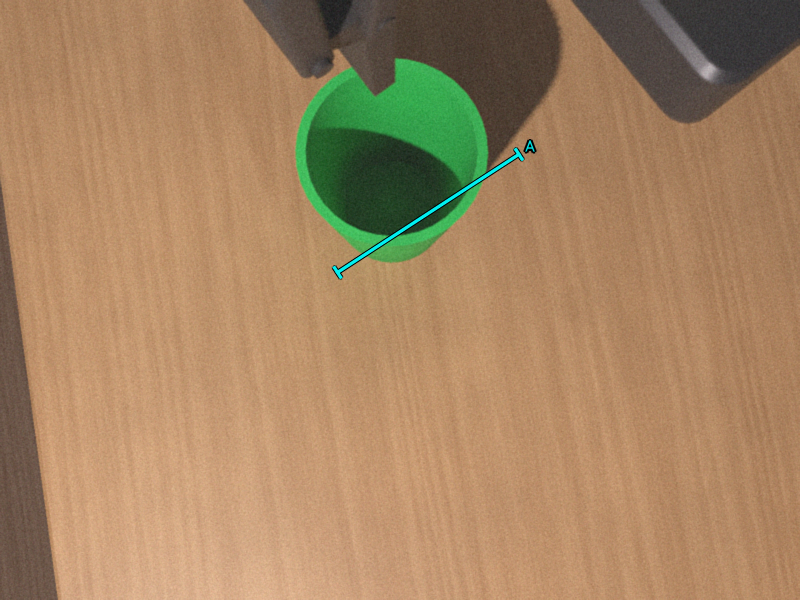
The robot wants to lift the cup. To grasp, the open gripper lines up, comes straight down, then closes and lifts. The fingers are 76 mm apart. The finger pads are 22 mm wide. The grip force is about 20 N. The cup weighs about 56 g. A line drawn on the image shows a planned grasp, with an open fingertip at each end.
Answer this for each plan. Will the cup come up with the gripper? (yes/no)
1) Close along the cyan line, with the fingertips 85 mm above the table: yes
